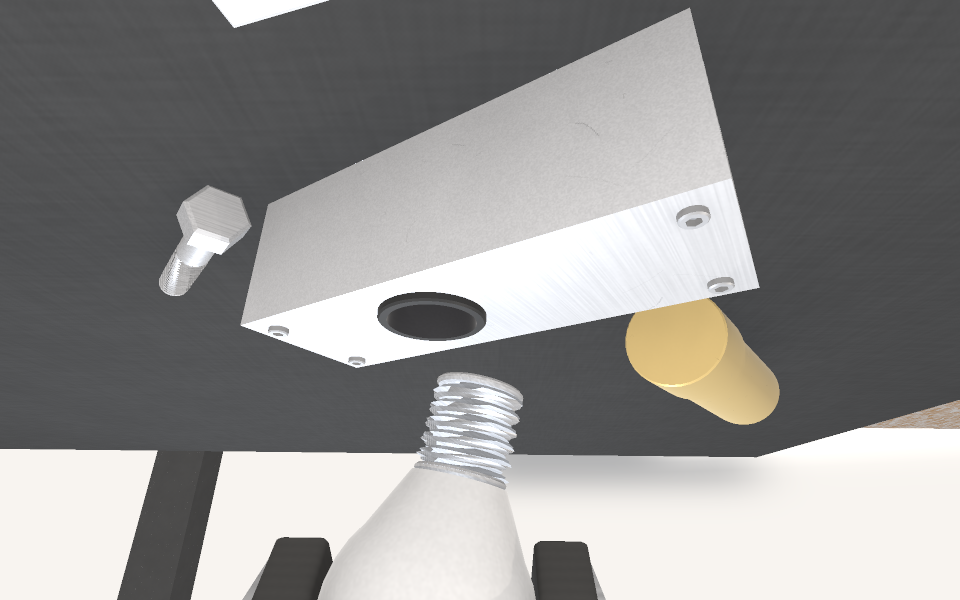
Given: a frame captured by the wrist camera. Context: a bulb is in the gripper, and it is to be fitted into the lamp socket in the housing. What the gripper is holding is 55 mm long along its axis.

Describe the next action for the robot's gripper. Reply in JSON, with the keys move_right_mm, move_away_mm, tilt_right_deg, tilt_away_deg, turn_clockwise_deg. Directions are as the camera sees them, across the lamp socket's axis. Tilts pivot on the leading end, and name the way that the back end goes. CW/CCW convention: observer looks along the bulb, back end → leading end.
{"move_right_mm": -9.8, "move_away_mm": 0.6, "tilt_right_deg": 12, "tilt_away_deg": 0, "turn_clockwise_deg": 0}
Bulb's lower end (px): (480, 386)
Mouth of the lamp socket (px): (432, 322)
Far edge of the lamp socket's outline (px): (433, 338)
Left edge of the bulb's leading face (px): (440, 377)
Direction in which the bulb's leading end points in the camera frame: [0.22, -0.88, 0.41]
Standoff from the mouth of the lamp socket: 12.8 mm
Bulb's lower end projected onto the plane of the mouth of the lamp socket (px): (481, 323)
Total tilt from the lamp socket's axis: 12.0°
